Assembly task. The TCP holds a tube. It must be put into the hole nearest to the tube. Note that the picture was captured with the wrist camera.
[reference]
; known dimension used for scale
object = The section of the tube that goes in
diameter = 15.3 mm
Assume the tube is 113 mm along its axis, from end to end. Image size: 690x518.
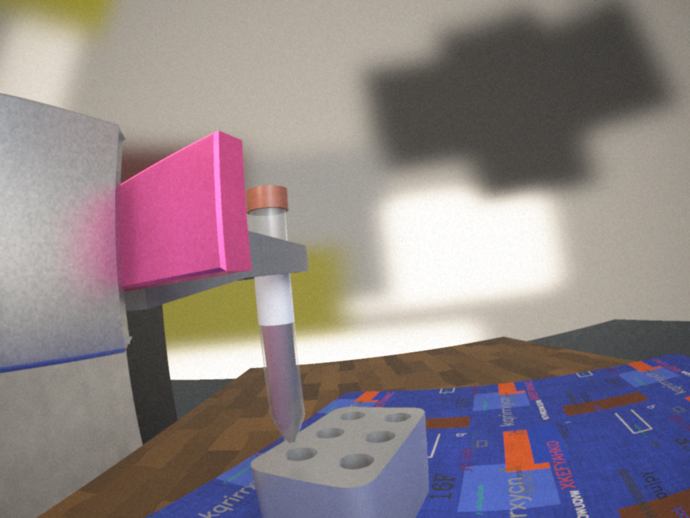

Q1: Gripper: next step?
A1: Tilt the tube's back end 3.7 degrees to the far side, pivoting on its leading end. Move the tube 3 mm right and 5 mm to the far side. Then guide it straight in.
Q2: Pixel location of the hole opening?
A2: [300, 453]
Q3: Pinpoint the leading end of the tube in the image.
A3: [291, 442]
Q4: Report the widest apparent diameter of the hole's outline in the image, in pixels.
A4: 33
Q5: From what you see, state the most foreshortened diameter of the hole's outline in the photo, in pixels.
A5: 13
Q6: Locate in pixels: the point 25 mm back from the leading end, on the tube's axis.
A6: [284, 392]
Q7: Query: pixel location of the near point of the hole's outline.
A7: [301, 460]
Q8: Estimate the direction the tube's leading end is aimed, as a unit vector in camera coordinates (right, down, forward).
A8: [0.09, 0.99, -0.05]
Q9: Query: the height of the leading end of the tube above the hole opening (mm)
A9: 8
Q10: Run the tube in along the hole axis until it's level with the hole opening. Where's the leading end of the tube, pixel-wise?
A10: [294, 458]
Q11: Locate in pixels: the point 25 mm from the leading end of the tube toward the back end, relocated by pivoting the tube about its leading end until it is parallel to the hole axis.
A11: [284, 391]
